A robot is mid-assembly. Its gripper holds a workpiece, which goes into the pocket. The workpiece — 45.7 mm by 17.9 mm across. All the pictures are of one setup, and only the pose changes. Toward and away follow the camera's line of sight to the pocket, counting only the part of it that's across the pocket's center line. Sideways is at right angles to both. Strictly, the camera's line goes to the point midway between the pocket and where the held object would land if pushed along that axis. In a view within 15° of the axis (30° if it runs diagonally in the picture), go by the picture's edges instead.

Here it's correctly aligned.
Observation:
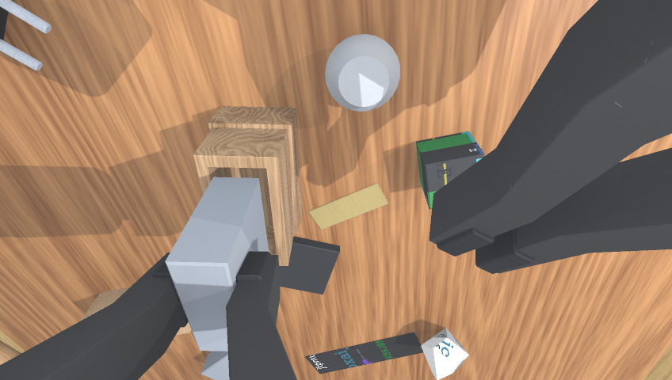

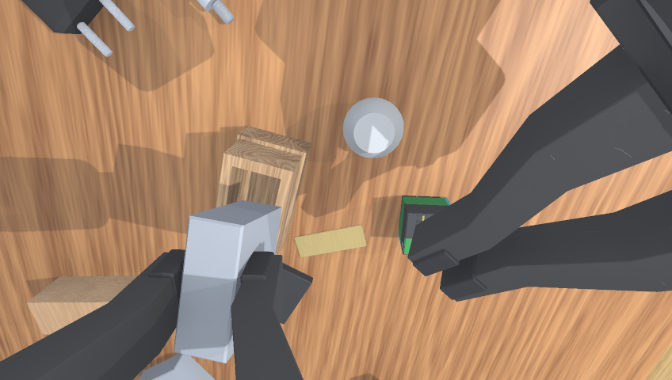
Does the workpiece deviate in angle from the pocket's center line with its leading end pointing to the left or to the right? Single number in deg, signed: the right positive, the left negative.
12

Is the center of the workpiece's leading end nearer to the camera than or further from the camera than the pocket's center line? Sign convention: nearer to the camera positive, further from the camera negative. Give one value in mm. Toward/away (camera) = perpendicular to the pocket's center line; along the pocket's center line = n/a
-1.5

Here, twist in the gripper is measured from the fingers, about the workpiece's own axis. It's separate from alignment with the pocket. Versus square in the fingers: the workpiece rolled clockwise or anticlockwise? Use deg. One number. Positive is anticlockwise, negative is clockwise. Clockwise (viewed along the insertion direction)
-8

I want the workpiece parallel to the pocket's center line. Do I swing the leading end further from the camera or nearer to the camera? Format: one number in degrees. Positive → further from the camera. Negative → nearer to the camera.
-15
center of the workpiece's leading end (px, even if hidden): (255, 253)
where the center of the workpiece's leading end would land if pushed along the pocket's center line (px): (266, 231)
